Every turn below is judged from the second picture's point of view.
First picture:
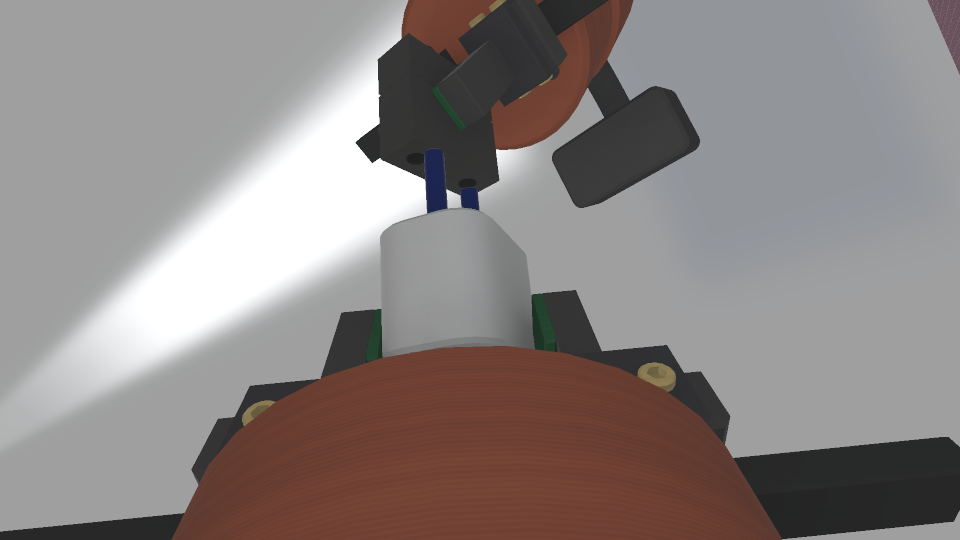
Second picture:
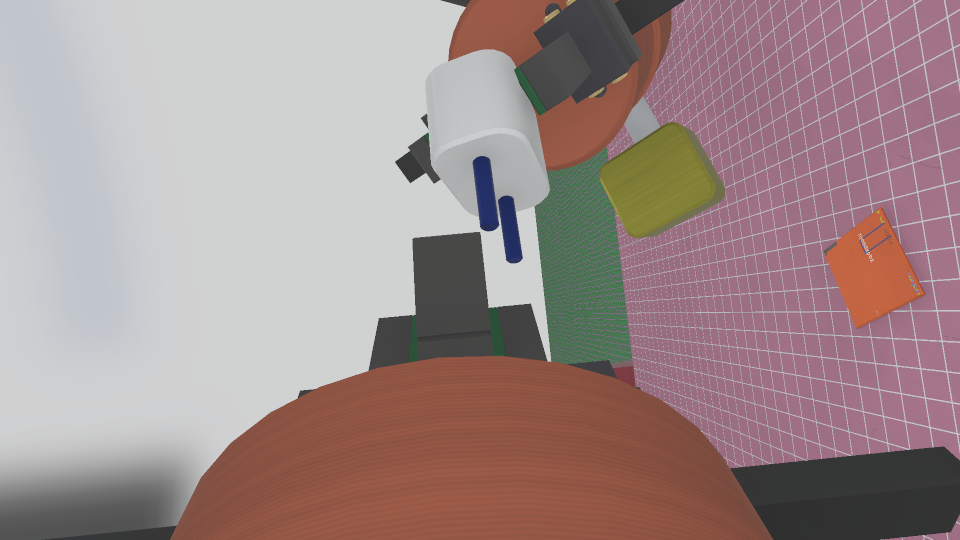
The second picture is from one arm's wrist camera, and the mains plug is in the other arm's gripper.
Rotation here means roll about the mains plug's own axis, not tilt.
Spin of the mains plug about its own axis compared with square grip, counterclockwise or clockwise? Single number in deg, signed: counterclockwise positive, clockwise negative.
-21.4
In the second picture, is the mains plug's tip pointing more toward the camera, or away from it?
Toward
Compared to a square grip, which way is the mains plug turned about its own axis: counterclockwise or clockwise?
Clockwise
